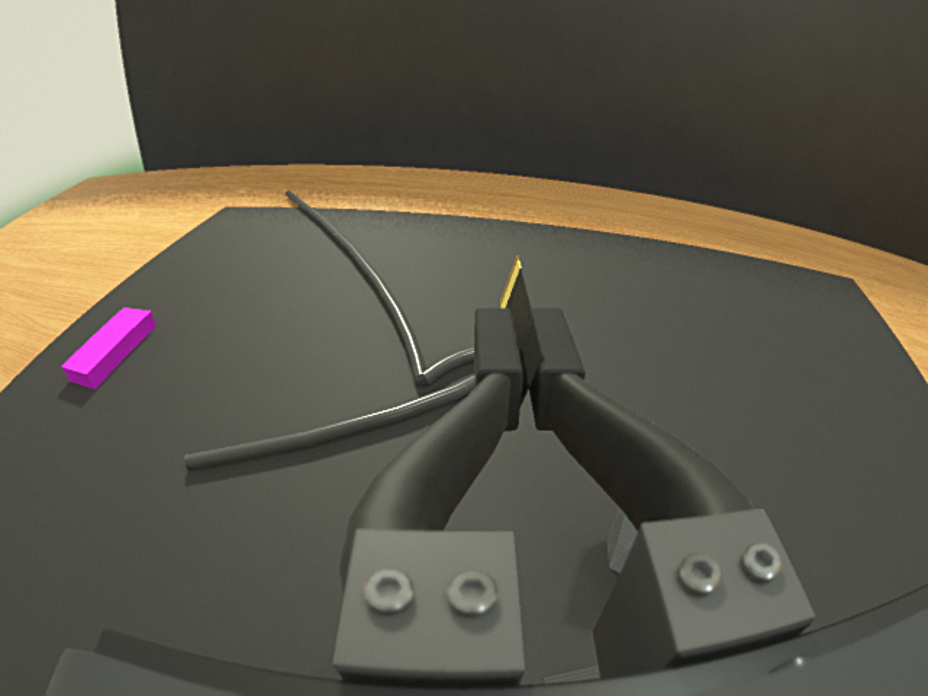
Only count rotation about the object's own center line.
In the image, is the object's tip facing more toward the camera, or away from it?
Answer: away

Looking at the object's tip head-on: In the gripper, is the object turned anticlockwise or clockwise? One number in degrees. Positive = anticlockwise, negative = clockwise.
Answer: 16.1

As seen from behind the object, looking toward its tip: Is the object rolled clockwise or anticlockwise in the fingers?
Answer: clockwise
